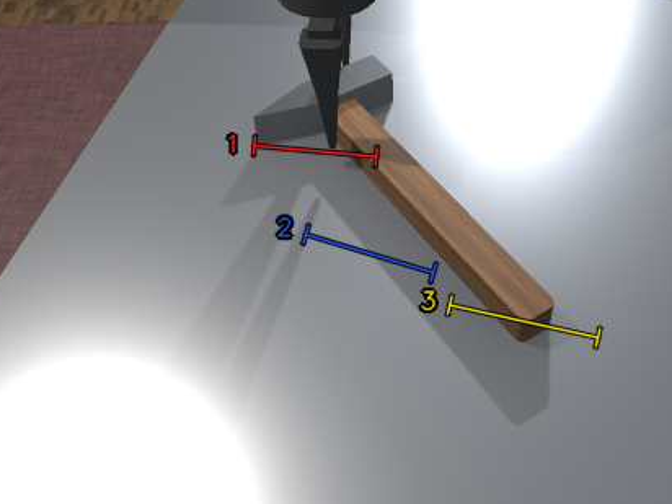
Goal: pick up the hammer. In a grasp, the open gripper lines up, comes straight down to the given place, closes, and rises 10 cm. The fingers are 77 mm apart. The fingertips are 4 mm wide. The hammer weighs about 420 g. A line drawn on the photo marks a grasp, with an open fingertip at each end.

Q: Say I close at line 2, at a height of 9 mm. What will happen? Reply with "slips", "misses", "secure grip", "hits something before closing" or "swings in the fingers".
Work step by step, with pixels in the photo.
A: Open fingertips: [305, 234] and [433, 272]
Way in: clear.
Between the pads: nothing. They close 15 mm to the side of it.
Answer: misses
